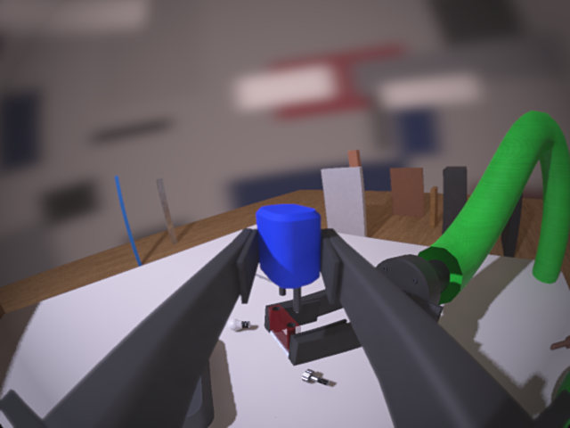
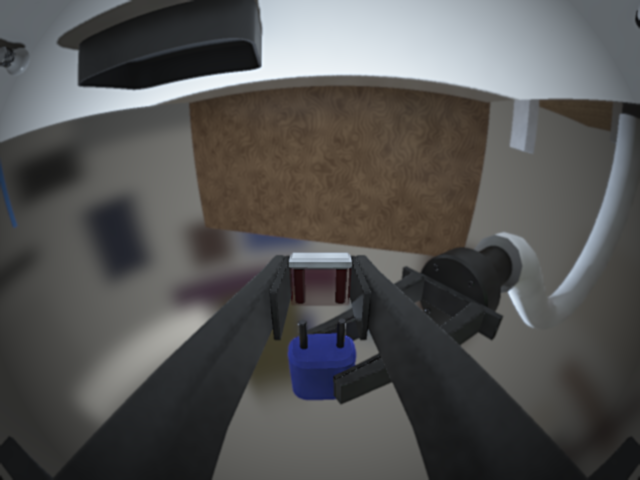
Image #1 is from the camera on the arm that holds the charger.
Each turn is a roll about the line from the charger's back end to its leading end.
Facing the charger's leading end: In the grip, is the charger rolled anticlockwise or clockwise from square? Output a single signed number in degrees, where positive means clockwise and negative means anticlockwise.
26
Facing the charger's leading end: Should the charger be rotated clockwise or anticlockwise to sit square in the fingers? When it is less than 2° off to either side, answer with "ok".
anticlockwise
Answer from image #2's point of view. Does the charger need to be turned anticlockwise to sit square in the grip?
yes
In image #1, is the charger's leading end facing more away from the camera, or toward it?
away
